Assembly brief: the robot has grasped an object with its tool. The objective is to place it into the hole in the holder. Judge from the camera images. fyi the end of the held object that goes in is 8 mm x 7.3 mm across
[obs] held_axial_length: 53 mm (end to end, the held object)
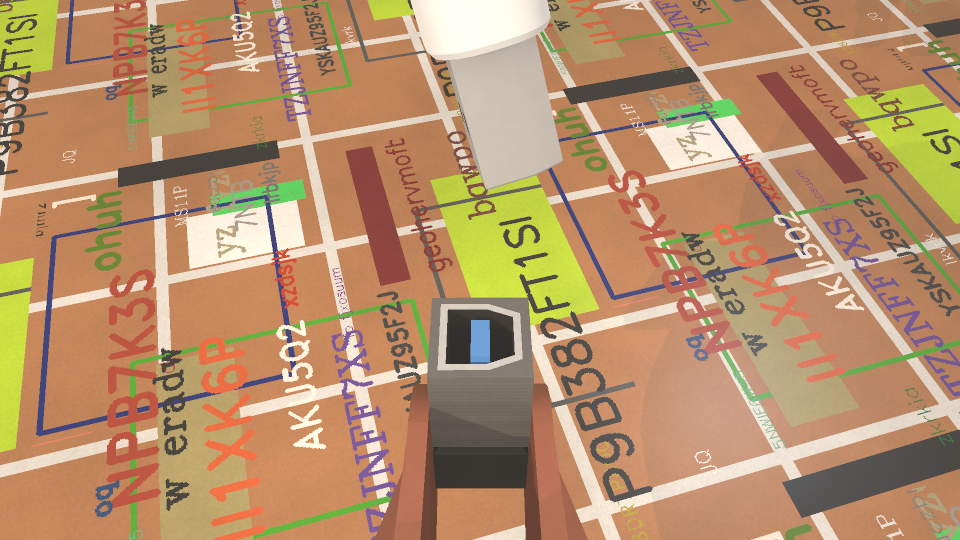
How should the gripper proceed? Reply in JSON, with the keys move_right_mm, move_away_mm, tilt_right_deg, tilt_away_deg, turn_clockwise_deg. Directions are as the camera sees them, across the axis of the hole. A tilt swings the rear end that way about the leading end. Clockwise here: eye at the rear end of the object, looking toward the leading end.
{"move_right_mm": -3.5, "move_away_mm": 0.0, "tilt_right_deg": 15, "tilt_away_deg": -13, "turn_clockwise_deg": 10}
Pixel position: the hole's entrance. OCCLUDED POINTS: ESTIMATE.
(480, 335)
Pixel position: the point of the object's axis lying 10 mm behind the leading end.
(491, 57)
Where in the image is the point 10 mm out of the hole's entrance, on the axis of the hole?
(480, 271)
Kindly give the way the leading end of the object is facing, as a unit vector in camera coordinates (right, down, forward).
[0.25, 0.84, 0.48]
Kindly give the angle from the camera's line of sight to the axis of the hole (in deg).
42°
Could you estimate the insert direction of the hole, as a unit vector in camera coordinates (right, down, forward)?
[0.00, 0.73, 0.68]
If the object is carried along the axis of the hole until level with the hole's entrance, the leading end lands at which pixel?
(511, 336)
